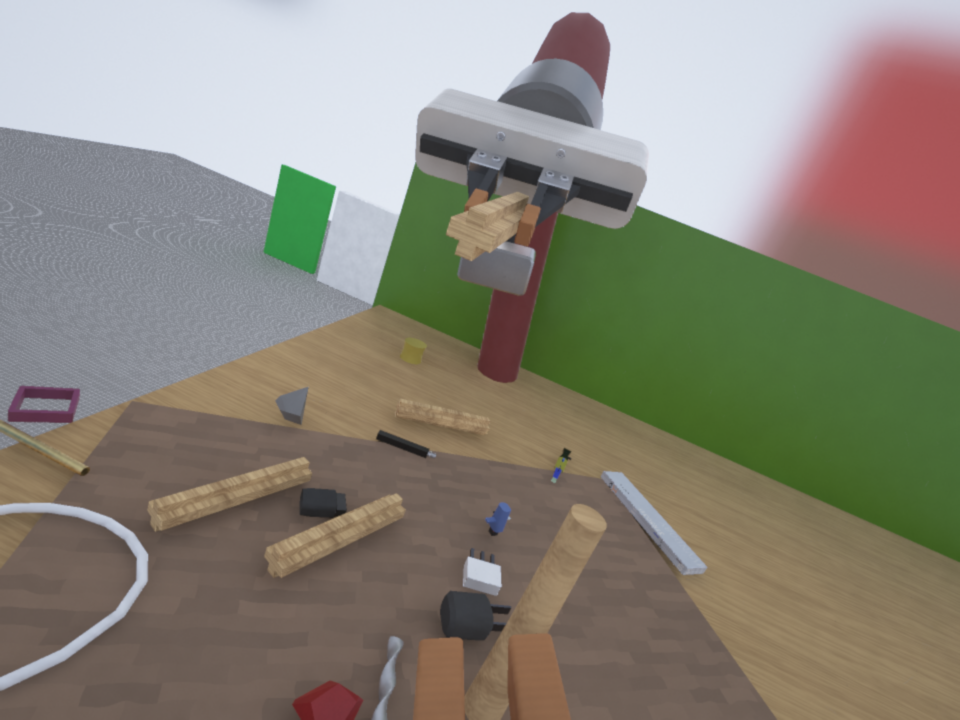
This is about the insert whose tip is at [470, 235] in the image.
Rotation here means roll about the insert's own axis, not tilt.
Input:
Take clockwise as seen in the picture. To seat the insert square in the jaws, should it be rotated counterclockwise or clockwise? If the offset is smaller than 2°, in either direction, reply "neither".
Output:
Counterclockwise
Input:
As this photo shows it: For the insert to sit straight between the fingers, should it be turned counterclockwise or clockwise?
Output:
Counterclockwise
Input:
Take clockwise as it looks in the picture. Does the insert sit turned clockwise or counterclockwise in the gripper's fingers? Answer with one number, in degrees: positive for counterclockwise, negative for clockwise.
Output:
-5
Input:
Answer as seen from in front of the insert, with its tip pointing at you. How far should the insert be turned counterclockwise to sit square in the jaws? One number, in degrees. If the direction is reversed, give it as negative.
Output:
5
